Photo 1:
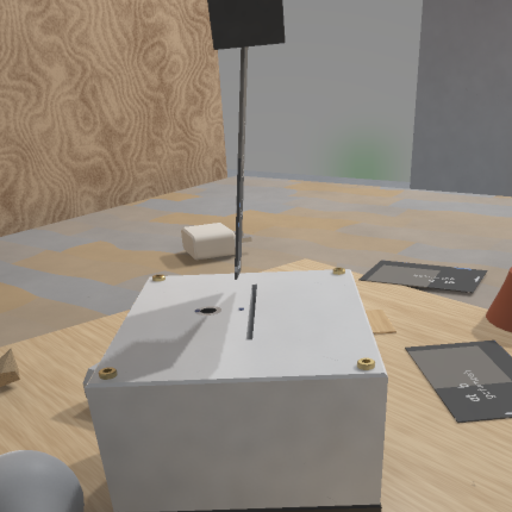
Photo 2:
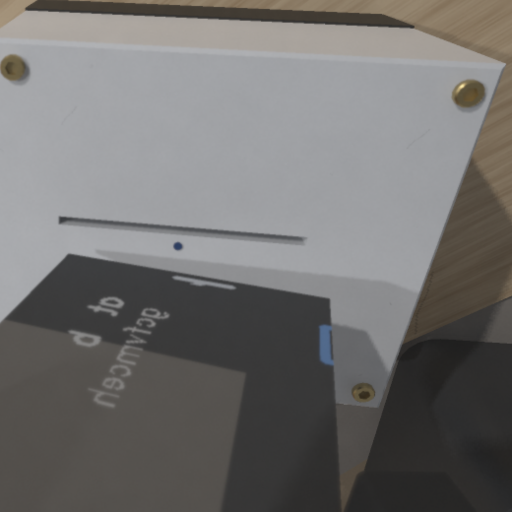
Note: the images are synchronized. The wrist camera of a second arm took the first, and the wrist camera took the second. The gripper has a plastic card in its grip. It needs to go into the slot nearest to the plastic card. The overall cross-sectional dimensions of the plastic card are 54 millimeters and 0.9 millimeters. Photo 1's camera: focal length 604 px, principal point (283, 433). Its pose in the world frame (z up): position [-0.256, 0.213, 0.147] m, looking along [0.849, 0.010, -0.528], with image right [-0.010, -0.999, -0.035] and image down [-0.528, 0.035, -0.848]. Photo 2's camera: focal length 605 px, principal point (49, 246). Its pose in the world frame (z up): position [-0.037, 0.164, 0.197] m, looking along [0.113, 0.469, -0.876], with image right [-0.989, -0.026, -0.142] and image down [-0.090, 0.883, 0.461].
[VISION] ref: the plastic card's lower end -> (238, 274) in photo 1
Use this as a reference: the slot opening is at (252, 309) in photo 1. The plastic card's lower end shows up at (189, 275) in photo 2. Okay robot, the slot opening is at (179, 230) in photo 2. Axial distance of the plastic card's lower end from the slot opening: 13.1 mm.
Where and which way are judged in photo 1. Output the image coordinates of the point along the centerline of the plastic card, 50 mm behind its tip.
(242, 111)

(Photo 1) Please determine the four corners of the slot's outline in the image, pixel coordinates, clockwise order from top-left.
(251, 284), (257, 284), (252, 339), (245, 339)

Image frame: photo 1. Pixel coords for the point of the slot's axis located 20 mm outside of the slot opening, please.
(248, 252)

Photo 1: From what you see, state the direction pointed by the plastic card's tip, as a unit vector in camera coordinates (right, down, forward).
[-0.05, 0.95, 0.30]

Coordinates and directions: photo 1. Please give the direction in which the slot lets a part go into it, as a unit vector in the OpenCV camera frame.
[0.04, 0.85, 0.53]

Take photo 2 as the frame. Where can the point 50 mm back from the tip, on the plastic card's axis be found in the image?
(125, 415)

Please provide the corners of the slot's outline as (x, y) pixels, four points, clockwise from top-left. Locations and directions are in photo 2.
(60, 216), (306, 237), (304, 245), (59, 224)

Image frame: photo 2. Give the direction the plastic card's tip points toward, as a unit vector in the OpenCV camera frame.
[0.38, -0.34, 0.86]

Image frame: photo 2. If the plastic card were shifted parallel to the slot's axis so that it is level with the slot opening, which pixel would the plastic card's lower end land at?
(186, 246)

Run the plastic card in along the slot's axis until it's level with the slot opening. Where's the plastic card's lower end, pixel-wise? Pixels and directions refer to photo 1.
(240, 311)

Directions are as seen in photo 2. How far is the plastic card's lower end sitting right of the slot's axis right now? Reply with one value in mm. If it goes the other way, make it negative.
1.0

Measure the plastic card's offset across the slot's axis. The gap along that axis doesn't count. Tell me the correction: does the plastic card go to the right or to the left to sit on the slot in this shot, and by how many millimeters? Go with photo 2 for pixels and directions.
To the left, 1.0 millimeters

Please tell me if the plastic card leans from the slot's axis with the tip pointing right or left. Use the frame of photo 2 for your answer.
right

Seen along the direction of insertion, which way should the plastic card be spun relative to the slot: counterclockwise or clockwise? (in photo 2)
It should be spun clockwise.

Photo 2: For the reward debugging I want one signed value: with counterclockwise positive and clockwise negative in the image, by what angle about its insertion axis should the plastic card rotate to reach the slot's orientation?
-2°

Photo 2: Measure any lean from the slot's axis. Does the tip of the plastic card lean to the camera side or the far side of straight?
It leans to the far side, by 8°.

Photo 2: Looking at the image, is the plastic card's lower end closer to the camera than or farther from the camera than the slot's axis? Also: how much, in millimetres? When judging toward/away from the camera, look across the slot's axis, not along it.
farther, 4.3 mm

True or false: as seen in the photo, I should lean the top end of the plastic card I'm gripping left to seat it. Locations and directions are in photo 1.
True

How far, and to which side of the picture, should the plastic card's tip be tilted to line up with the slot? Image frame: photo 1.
6° to the right
